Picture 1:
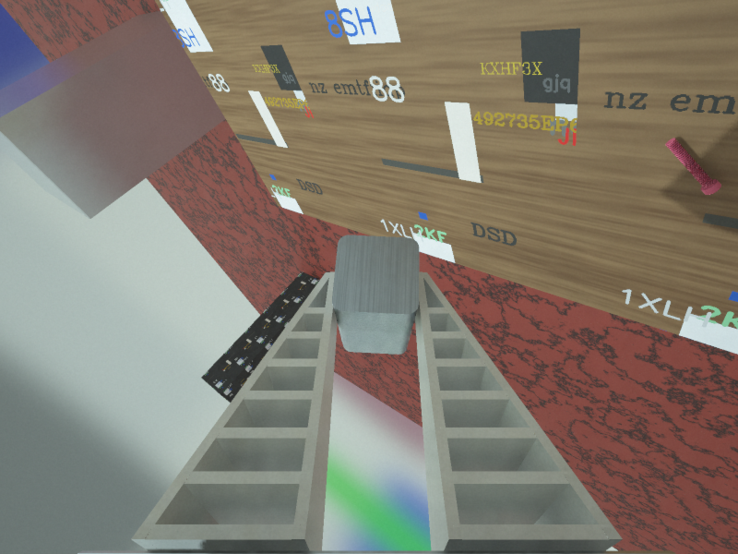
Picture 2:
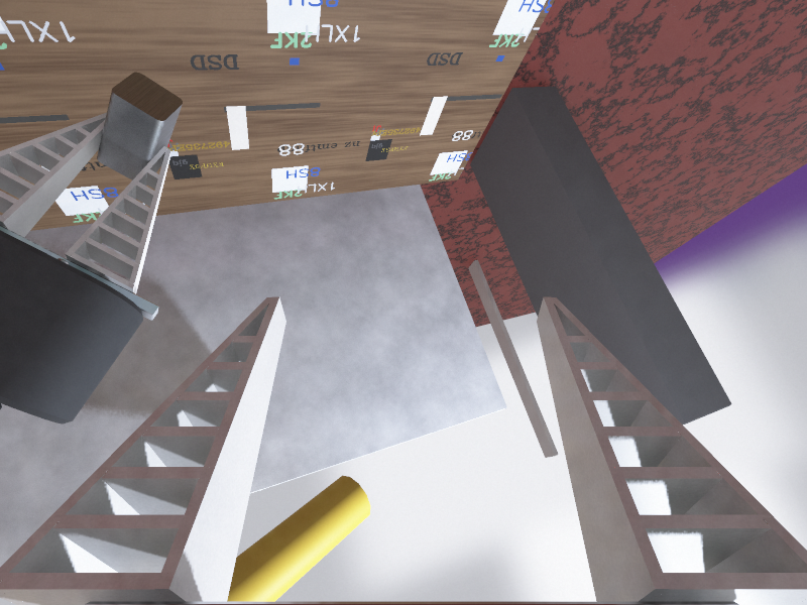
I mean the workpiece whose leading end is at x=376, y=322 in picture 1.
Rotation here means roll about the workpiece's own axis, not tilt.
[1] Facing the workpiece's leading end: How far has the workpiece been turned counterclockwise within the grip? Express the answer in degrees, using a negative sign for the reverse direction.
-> 3.0
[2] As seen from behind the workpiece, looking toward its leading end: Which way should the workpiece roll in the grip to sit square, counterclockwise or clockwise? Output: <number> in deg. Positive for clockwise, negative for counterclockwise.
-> -3.0
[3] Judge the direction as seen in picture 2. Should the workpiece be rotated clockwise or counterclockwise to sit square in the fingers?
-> clockwise
